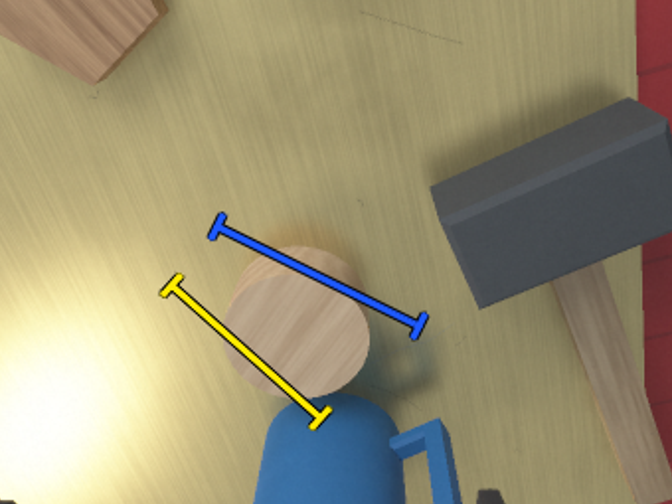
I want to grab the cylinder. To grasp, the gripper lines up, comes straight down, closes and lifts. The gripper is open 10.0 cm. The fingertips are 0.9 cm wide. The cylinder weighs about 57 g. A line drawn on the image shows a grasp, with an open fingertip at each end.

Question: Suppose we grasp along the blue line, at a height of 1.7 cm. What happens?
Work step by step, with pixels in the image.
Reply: Open fingertips: (217, 226) and (419, 326)
Way in: clear.
The fingers overlap it by 1.2 cm from their tips.
They meet a corner or a slope.
That's too steep for friction to hold.
Answer: It slips out as the fingers close.
